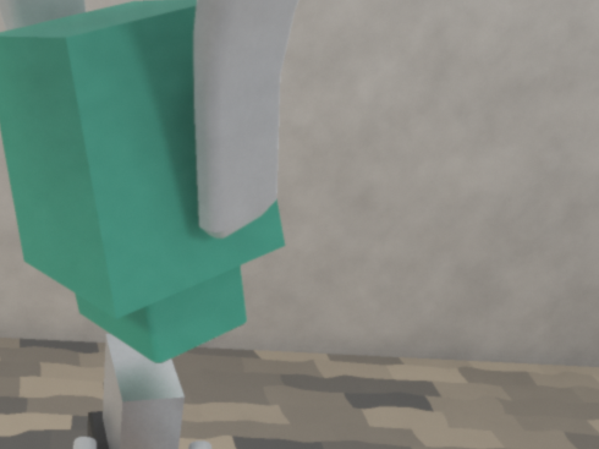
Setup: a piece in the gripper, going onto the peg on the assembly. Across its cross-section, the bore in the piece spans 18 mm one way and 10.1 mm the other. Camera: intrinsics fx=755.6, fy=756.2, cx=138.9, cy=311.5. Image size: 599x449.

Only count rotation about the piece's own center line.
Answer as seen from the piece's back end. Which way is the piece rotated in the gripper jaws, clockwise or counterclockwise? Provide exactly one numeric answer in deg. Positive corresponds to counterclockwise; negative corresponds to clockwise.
-11

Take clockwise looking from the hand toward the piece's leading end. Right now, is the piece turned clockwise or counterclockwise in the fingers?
Clockwise

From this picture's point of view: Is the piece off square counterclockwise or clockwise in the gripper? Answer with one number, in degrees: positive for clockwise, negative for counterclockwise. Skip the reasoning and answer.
11

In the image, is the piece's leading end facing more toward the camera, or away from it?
Away
